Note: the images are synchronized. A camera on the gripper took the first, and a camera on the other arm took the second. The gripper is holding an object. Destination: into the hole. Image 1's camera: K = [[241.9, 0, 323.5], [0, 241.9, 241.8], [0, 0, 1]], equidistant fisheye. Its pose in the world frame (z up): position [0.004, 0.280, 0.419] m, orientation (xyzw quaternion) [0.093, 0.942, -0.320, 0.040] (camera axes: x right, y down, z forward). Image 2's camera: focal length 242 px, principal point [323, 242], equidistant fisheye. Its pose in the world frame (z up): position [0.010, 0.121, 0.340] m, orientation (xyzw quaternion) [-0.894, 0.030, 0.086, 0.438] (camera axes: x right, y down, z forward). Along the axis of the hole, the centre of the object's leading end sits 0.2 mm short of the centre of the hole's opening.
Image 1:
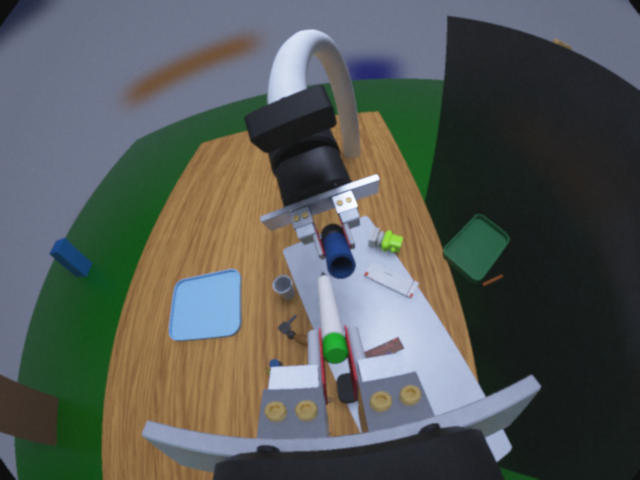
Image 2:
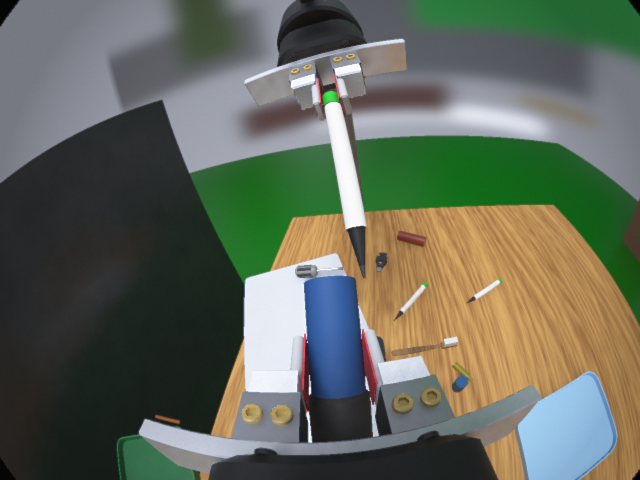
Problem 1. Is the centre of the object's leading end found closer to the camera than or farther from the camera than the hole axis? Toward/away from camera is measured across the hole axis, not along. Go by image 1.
Farther

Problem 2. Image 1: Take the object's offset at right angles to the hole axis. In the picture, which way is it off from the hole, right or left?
left

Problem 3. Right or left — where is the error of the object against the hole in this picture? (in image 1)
Left

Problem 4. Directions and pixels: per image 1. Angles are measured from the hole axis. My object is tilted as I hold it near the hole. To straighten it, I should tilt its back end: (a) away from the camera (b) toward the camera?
a

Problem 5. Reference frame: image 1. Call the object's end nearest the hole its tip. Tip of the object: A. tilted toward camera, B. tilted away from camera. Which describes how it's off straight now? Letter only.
B
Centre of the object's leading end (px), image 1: [322, 272]
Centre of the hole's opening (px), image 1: [341, 266]
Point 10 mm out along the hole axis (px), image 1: [343, 273]
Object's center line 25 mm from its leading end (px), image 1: [324, 284]
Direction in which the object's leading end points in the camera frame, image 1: [-0.05, -0.18, 0.98]
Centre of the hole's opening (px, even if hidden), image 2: [329, 282]
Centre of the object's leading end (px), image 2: [364, 278]
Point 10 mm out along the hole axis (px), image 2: [327, 259]
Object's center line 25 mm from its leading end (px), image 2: [354, 220]
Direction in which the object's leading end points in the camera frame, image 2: [0.13, 0.97, -0.20]
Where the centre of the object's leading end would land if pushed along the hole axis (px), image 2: [364, 278]
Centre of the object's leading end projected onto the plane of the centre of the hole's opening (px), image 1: [322, 272]

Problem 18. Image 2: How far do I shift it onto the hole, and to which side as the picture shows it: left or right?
14.3 mm to the left
